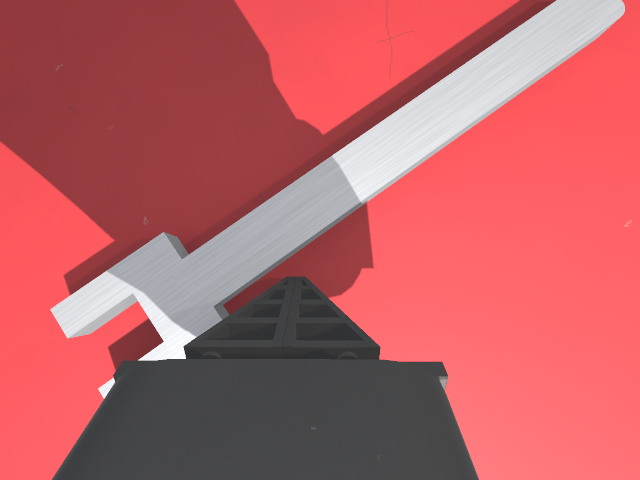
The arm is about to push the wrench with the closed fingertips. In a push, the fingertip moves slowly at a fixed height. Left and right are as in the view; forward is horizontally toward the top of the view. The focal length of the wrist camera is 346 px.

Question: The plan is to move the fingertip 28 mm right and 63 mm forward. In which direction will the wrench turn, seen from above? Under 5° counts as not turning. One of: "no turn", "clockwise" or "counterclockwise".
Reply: no turn

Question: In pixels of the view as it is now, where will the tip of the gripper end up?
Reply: (360, 140)

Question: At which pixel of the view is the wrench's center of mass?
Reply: (342, 185)

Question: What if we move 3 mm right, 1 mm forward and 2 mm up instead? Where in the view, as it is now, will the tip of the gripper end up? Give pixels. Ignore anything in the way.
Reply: (302, 280)

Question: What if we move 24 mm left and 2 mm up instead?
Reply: (238, 282)

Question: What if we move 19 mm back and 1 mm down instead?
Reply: (295, 327)
